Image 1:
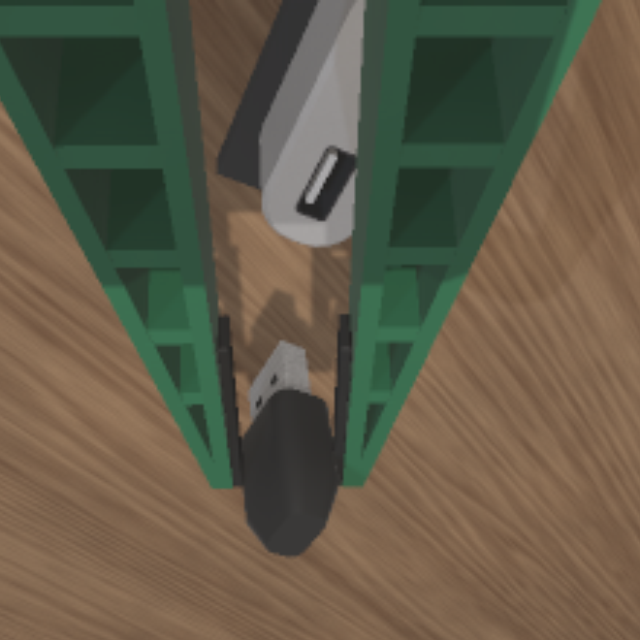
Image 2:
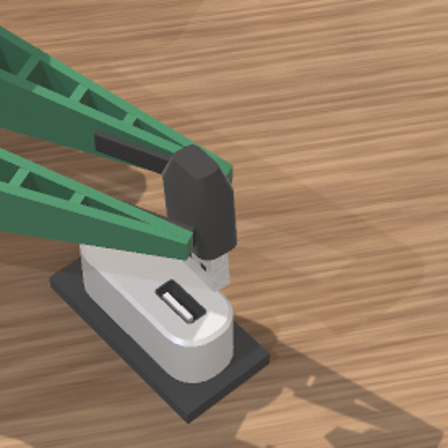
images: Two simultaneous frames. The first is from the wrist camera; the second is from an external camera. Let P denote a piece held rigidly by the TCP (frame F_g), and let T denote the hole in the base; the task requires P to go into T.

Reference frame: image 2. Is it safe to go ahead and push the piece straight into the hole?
Not yet. Swing the piece's rear end 2.7 degrees right and 5.2 degrees towards the camera, pivoting on its tip. Roll it 4.5 degrees counterclockwise, as seen from its rear end. Move the piece 6.2 mm left and 13.6 mm away from the camera. Then push it straight in.
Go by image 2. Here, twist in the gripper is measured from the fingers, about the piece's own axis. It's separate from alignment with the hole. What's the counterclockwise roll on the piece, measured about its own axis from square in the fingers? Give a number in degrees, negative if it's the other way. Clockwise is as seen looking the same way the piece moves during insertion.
-28.9
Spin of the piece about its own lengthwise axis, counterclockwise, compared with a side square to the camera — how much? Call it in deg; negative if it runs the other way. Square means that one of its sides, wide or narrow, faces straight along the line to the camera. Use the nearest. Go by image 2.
31.8
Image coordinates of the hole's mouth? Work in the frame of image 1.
(326, 185)
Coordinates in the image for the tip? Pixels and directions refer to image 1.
(275, 370)
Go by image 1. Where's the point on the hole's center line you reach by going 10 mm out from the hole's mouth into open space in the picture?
(329, 229)
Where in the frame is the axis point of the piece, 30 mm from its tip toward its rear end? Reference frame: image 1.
(293, 515)
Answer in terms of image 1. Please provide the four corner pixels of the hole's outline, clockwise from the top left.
(329, 147), (357, 159), (323, 219), (296, 209)
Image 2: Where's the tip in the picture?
(206, 273)
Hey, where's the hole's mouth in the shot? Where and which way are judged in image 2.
(180, 301)
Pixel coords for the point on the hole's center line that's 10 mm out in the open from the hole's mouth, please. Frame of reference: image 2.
(179, 275)
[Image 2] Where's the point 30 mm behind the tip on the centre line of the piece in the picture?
(196, 174)
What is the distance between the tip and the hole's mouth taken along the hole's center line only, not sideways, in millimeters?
27.9 mm
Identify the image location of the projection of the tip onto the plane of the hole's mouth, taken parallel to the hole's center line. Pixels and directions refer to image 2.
(208, 347)
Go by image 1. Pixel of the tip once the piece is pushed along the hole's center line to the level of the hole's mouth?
(271, 244)
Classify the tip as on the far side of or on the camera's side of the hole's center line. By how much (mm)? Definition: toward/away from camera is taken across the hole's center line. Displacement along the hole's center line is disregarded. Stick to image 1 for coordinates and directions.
Far side, 11.2 mm
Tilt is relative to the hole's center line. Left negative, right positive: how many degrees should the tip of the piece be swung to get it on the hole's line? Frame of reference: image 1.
3.6°
